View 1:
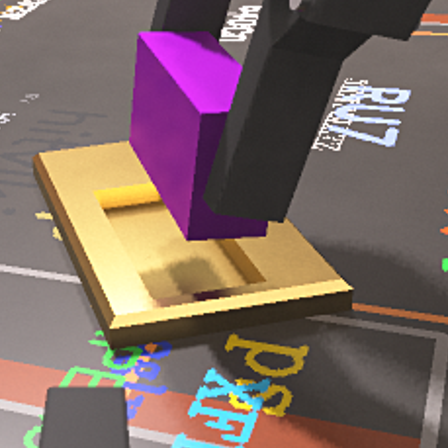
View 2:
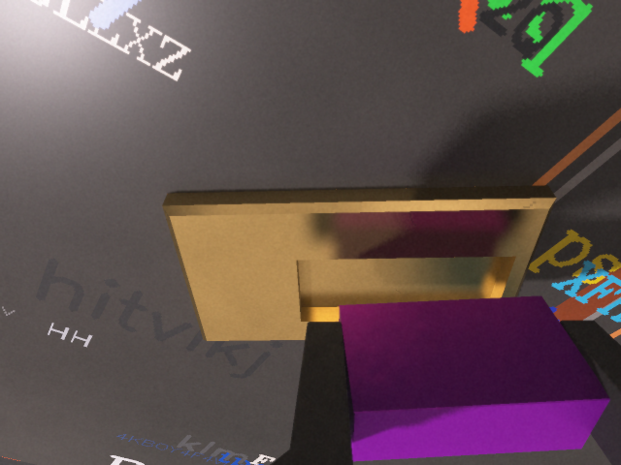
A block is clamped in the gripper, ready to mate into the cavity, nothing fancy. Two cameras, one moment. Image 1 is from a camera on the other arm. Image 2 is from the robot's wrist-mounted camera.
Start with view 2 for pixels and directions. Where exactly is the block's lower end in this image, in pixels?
(435, 325)
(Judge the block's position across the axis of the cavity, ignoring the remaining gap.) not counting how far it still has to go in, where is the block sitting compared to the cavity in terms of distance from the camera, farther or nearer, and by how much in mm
nearer, 1.4 mm
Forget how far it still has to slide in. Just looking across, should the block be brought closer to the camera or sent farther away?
farther away
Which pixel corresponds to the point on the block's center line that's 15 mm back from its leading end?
(455, 378)
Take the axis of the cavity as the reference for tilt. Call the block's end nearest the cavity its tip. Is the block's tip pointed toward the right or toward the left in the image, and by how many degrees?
Toward the left, 4°
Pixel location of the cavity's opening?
(400, 291)
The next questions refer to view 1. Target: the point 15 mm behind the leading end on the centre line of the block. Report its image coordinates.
(199, 122)
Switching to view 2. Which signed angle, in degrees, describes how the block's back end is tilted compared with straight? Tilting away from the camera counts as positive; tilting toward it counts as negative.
-5°
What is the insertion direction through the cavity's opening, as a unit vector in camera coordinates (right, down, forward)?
[0.01, -0.65, 0.76]
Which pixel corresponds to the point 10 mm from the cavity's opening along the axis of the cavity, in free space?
(406, 321)
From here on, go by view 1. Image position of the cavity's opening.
(171, 231)
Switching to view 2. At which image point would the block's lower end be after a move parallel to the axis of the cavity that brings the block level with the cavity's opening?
(425, 283)
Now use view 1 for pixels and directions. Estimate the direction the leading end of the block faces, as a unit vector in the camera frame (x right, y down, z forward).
[-0.05, 0.89, 0.45]
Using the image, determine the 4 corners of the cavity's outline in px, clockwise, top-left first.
(92, 191), (186, 177), (267, 281), (152, 299)
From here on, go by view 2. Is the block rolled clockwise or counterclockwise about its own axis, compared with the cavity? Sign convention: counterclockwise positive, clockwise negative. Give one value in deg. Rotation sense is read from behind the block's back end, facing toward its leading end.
-1
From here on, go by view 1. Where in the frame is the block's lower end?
(191, 186)
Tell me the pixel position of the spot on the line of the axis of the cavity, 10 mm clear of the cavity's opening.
(170, 191)
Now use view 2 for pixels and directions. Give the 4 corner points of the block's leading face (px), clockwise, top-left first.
(339, 304), (541, 295), (523, 343), (338, 353)
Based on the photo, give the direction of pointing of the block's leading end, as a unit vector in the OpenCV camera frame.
[-0.04, -0.57, 0.82]
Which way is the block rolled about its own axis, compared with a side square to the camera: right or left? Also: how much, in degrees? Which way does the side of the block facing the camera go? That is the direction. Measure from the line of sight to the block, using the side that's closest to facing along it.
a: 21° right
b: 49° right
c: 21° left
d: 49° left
a
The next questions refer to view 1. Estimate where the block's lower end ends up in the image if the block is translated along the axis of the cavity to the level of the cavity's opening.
(192, 241)
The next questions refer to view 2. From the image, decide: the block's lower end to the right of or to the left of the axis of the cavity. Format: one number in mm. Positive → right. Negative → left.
6.6
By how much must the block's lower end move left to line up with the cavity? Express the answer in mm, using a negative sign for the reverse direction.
6.6
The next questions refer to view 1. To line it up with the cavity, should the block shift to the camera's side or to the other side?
the other side
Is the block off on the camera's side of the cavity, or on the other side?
the camera's side
